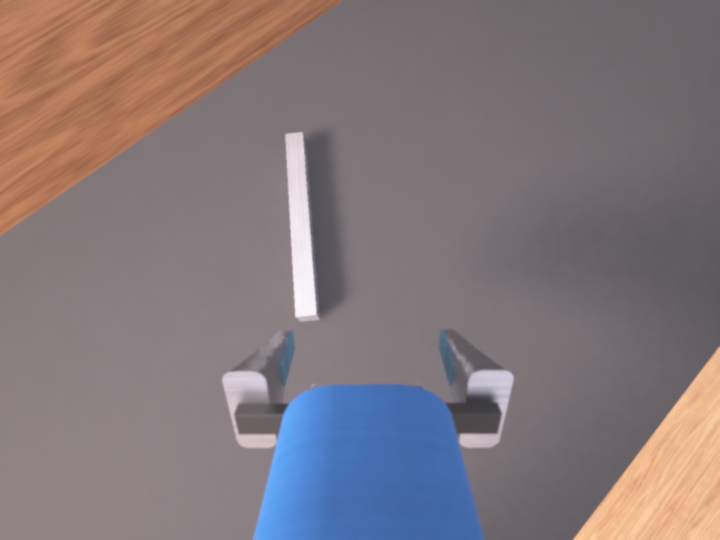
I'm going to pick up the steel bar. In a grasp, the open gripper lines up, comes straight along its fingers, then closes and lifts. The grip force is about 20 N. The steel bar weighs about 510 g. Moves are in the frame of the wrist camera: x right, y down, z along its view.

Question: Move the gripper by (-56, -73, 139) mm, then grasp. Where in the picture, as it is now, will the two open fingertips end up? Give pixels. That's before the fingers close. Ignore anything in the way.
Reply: (258, 225) and (339, 224)

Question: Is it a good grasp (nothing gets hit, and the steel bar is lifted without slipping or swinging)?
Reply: Yes
